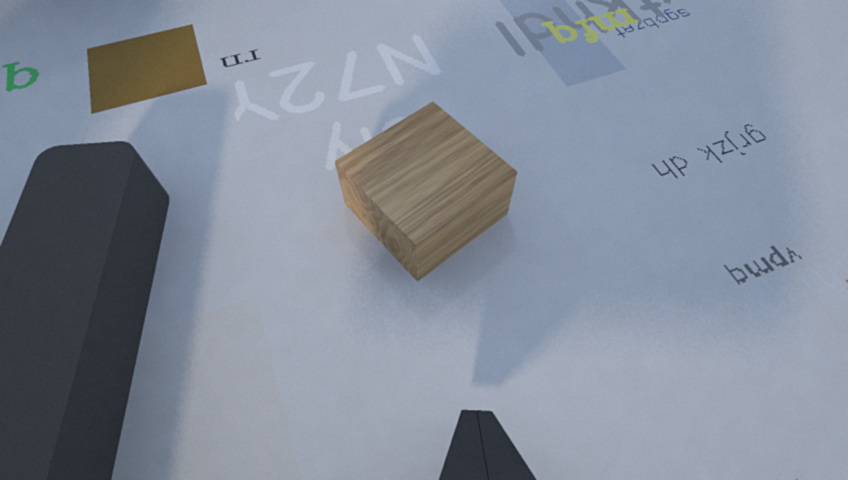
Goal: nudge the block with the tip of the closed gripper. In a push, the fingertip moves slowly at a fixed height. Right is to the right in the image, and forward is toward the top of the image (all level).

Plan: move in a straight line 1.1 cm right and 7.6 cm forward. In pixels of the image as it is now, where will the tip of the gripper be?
(497, 162)

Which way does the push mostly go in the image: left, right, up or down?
up

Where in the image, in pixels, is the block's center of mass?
(425, 188)

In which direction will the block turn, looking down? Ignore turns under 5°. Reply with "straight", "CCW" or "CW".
CCW
